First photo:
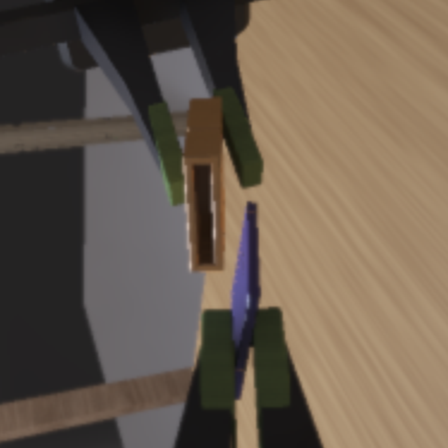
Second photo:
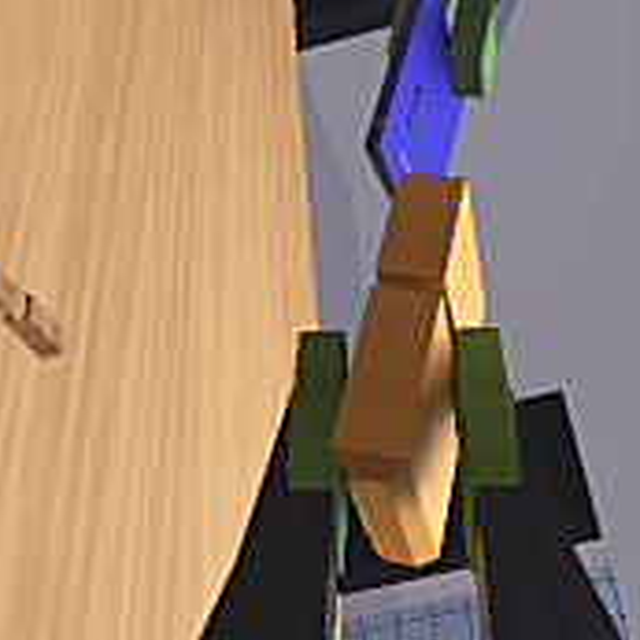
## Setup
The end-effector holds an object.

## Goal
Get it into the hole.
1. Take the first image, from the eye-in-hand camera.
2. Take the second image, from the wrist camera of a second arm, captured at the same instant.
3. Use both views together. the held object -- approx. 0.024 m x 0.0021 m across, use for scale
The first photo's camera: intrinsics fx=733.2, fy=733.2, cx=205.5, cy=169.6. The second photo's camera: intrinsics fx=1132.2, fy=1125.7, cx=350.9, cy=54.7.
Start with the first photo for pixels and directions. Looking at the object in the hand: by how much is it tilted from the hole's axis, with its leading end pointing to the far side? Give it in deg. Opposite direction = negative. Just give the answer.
-1

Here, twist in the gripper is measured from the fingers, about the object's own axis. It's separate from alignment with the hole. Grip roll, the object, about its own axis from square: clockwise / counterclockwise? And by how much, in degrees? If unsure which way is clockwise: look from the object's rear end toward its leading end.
Clockwise, 10 degrees

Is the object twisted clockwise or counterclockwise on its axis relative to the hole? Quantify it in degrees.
Clockwise, 9 degrees

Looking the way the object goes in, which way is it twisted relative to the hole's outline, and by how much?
Clockwise, 9°

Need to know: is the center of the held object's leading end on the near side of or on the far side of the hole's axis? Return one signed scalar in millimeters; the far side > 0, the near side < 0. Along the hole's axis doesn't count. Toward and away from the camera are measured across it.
3.7

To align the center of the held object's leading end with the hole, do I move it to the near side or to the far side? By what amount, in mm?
Near side, 3.7 mm
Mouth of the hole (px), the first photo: (204, 216)
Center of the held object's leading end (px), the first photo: (243, 249)
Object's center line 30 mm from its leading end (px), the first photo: (244, 342)
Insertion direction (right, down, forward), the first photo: [0.03, -0.45, 0.89]
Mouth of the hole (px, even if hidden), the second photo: (445, 239)
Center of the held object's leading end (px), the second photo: (397, 202)
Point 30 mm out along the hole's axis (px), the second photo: (483, 61)
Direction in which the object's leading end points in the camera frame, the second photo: [-0.25, 0.75, -0.62]
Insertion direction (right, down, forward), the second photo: [-0.23, 0.75, -0.61]
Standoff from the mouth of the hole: 7.3 mm
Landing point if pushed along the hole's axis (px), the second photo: (385, 248)
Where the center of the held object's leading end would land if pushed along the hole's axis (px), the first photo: (243, 231)
